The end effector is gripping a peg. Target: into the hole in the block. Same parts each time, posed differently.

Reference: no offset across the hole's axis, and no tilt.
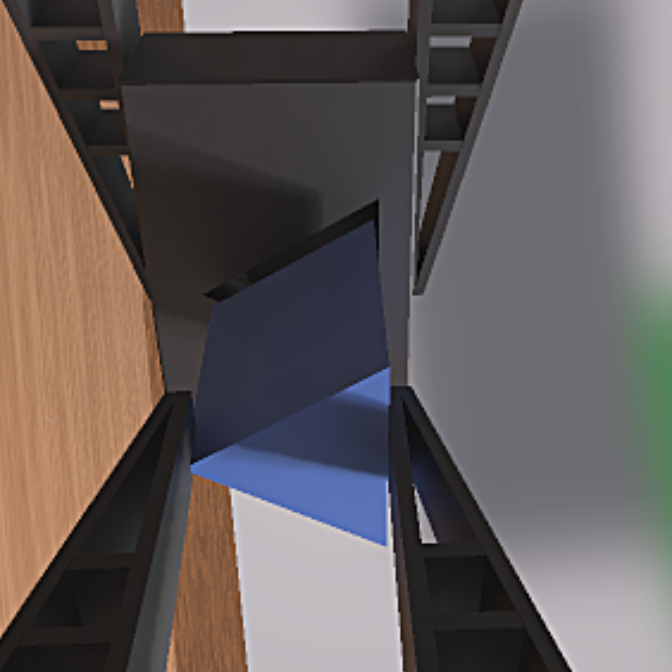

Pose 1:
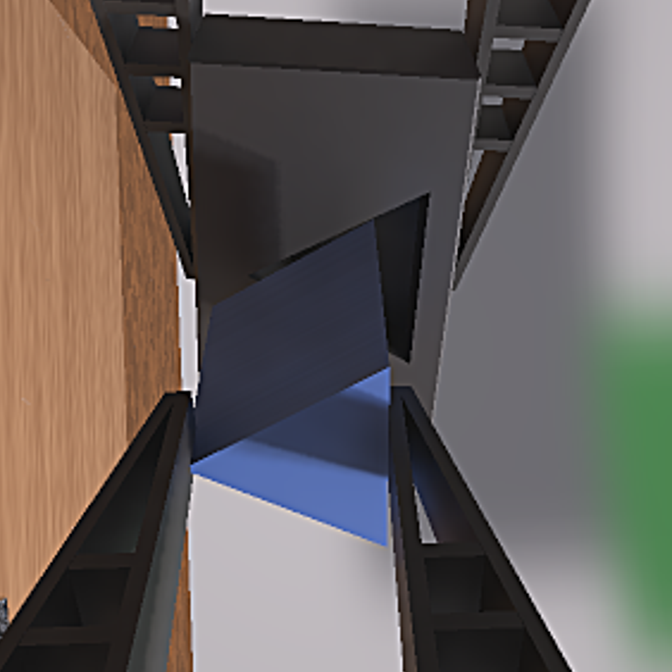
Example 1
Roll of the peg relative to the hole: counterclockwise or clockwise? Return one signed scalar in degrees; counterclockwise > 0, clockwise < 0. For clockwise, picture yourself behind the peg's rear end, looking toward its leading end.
4

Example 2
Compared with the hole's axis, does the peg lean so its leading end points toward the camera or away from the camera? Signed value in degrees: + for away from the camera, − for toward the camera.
0

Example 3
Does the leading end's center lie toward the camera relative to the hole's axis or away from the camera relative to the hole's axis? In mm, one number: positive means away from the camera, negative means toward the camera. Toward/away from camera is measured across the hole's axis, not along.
0
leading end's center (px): [320, 304]

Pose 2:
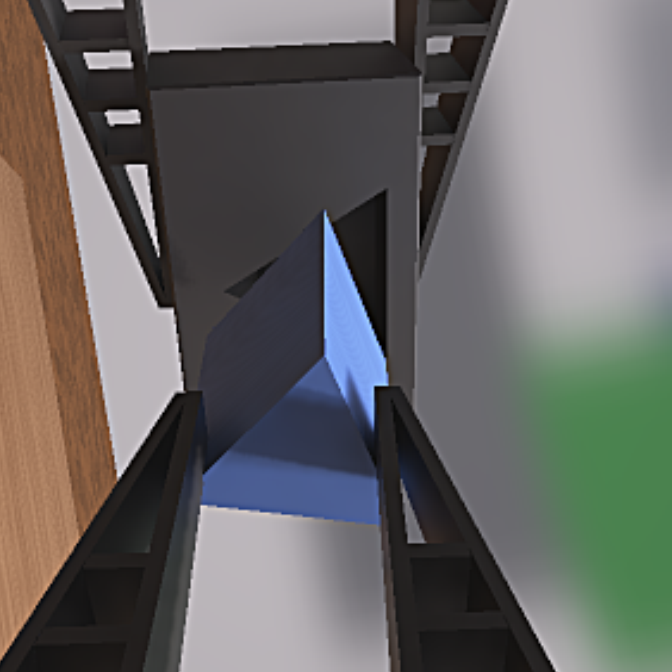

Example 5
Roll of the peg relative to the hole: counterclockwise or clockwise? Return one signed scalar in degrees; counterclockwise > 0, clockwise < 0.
19

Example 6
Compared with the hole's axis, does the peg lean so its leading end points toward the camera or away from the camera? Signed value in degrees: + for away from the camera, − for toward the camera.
-2

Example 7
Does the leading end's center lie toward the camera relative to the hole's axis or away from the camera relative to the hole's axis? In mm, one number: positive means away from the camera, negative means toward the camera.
-4
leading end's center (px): [305, 304]

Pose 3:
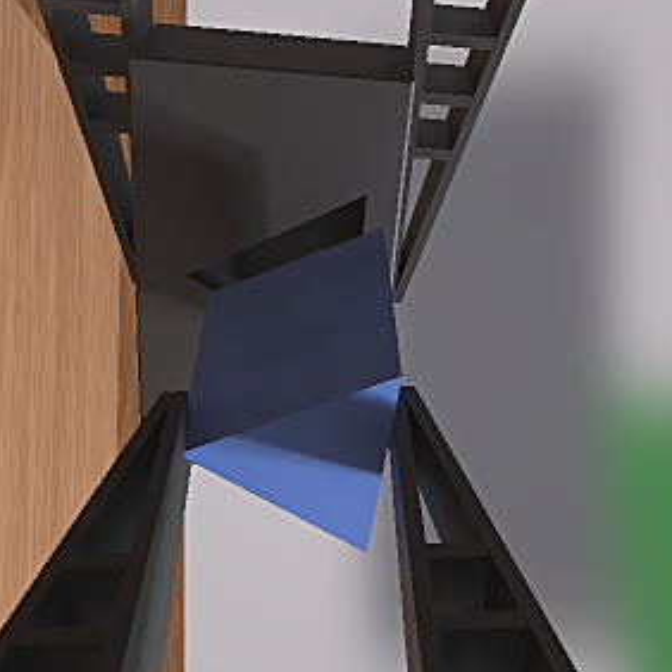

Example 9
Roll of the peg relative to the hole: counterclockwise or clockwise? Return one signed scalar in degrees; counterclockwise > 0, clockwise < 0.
-3

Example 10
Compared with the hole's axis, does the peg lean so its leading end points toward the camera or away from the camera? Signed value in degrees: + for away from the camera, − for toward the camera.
-4

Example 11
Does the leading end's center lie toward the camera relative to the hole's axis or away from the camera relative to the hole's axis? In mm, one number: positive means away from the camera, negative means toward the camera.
0
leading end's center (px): [316, 304]

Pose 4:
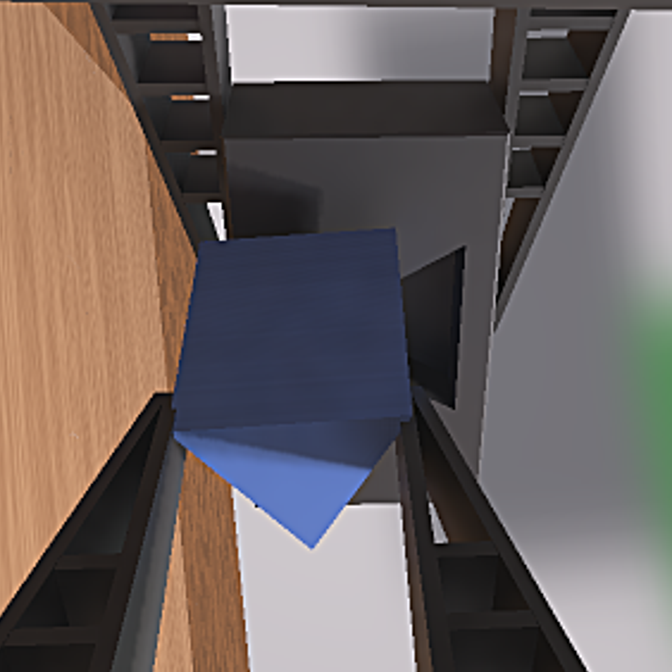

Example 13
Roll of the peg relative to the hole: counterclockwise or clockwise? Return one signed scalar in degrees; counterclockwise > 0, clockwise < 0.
-26

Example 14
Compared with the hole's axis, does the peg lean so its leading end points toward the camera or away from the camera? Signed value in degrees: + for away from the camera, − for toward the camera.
-9

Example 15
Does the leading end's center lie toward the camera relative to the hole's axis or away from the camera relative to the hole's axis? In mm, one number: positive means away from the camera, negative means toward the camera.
-12
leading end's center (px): [304, 279]

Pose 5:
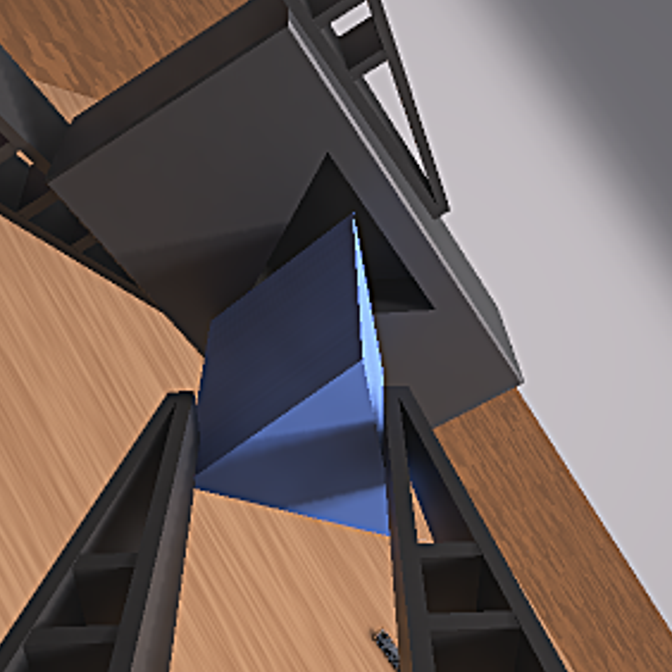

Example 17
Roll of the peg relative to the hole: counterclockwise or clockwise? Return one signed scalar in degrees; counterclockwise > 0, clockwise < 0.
-22

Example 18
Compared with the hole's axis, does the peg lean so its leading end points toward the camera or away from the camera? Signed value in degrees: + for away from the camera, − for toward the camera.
1

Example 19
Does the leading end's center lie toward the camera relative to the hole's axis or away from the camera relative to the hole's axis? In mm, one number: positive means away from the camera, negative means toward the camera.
5
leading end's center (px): [315, 304]

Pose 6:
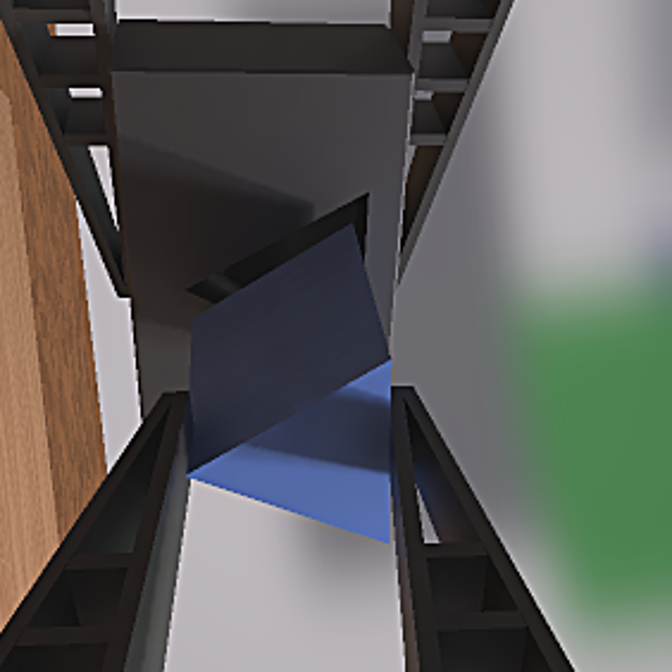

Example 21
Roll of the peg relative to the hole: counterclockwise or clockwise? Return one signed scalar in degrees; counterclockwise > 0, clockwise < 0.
3

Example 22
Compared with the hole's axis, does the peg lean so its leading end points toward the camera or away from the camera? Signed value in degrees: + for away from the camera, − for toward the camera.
2

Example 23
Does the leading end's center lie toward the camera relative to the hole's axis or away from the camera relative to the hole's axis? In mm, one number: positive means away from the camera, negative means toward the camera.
2
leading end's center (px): [300, 310]

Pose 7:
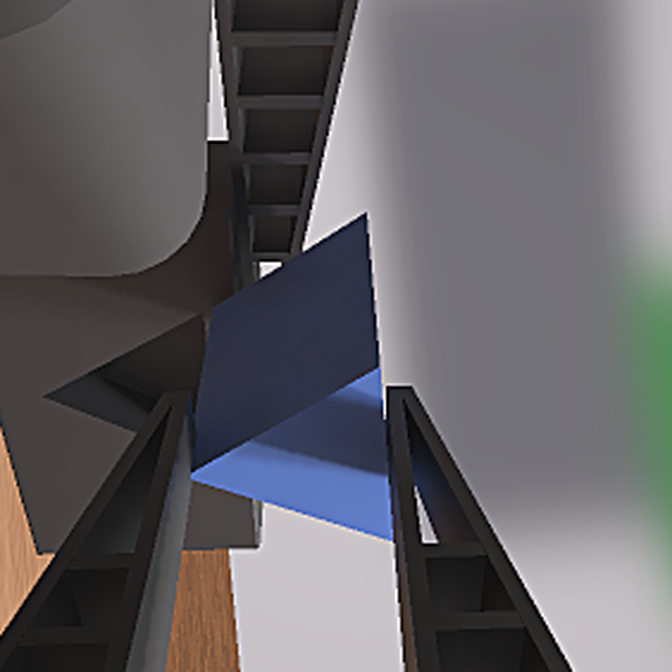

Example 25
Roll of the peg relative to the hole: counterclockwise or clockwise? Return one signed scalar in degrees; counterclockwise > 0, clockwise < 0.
4

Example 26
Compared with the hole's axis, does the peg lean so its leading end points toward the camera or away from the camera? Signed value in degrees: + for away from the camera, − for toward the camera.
0

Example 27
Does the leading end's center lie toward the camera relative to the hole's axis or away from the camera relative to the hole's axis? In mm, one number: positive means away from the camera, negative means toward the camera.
-21
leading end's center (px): [319, 299]
